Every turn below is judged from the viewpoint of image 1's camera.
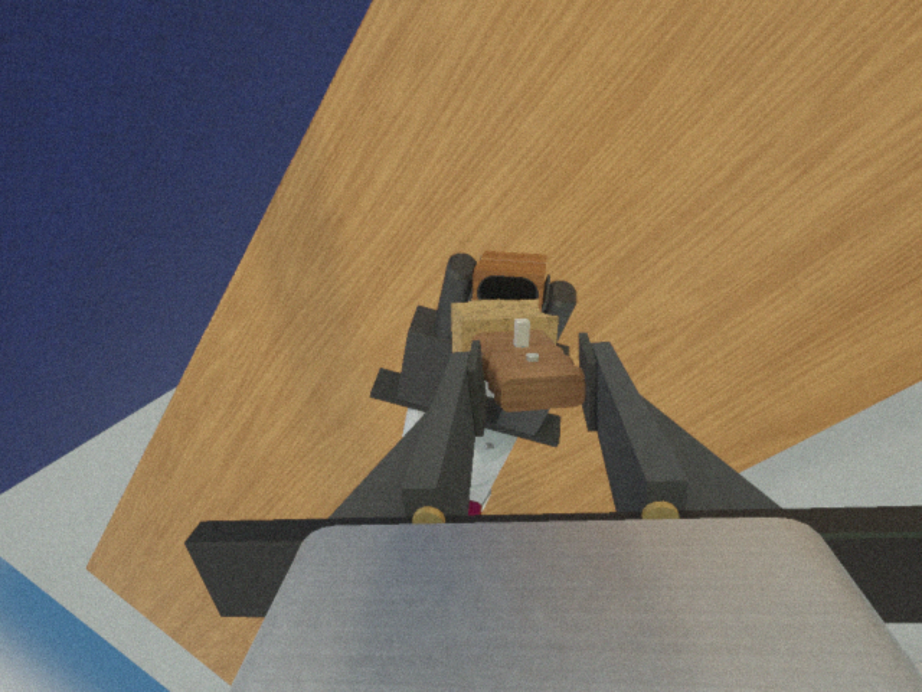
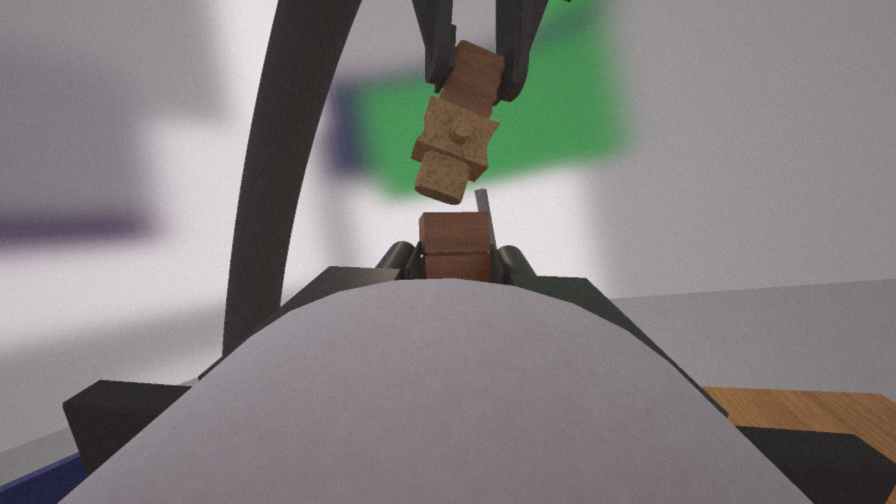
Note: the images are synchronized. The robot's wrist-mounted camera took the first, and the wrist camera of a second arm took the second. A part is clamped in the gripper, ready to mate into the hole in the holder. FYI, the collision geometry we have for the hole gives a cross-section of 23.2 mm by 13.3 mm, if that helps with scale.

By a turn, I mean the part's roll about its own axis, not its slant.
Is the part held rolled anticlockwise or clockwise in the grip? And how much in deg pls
Clockwise, 6.7°
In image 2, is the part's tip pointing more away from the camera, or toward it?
Toward
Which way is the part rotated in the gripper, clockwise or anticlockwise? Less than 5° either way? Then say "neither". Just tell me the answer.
Clockwise
